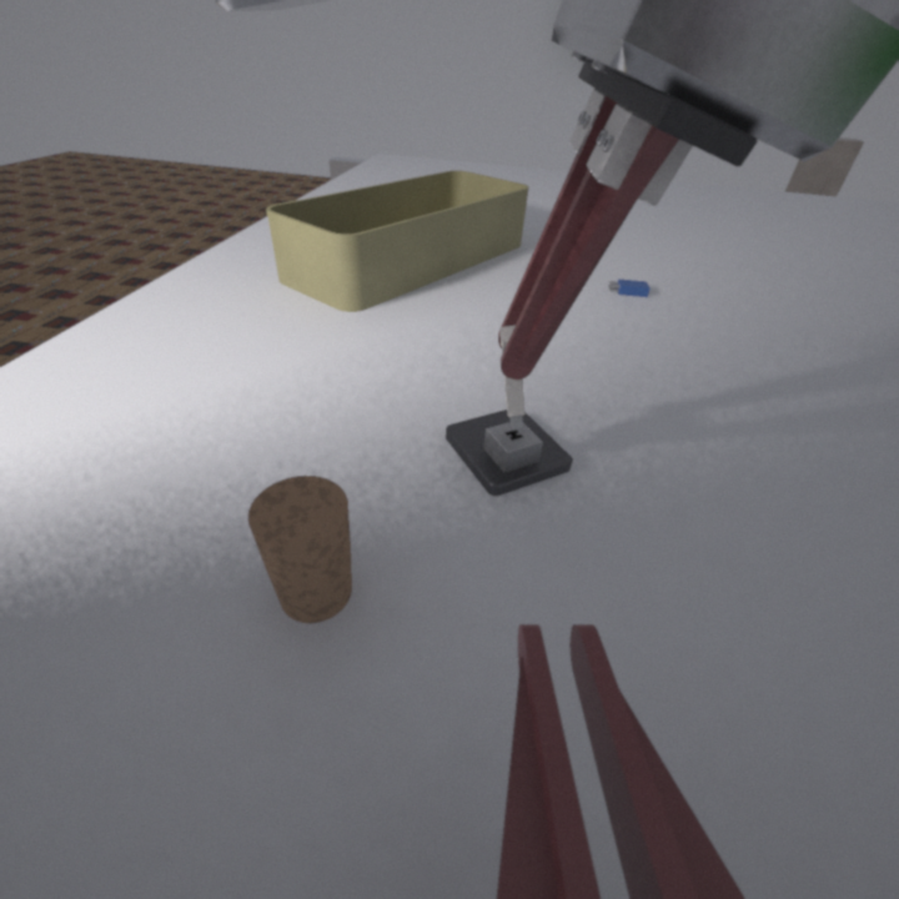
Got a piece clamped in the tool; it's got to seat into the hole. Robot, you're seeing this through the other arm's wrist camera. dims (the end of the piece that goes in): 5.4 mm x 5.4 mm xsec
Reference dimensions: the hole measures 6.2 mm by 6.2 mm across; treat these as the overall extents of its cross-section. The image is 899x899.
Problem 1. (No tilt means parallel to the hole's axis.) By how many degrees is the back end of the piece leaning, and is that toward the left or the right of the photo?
12°, toward the left.
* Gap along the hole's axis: 2.7 mm

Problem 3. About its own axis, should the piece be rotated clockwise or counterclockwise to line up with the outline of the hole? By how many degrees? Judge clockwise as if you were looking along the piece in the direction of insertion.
Can't tell exactly from this view: probably between 2 degrees counterclockwise and 43 degrees counterclockwise. A closer look or another angle would help.
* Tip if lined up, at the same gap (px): (515, 430)

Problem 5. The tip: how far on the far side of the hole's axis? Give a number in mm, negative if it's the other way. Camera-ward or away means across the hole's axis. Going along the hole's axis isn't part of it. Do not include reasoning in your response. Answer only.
3.0

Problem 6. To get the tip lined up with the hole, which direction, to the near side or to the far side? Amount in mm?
Near side, 3.0 mm

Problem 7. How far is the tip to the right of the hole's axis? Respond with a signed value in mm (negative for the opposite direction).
0.5
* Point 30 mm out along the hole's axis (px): (524, 378)

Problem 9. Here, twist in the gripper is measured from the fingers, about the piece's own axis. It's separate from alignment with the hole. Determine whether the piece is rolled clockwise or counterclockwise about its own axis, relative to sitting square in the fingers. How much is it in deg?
Unclear from this view: somewhere between 28 degrees clockwise and 13 degrees counterclockwise. A closer look or another angle would help.

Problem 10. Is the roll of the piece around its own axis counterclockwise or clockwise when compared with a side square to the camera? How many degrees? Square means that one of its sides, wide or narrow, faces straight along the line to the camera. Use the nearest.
Hard to tell from this view: probably between 22 degrees clockwise and 18 degrees counterclockwise. A closer look or another angle would help.
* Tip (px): (516, 426)
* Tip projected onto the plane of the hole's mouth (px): (515, 431)
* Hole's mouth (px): (514, 434)
